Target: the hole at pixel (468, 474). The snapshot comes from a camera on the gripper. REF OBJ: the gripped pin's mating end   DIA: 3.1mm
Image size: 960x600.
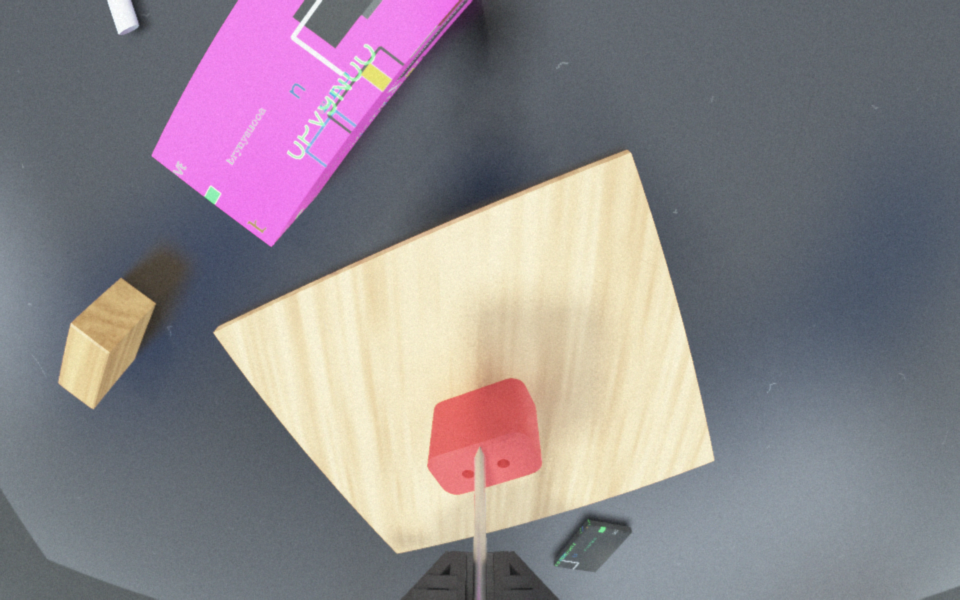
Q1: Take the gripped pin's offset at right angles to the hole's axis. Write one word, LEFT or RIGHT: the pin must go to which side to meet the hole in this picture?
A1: LEFT

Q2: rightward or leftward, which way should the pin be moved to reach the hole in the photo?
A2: leftward

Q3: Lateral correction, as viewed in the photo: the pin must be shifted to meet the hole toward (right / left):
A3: Left

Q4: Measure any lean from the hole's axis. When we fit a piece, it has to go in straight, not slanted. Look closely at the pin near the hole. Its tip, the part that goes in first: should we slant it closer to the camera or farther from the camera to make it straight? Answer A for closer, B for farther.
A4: A

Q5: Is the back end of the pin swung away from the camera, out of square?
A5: No

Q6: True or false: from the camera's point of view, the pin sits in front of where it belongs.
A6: True
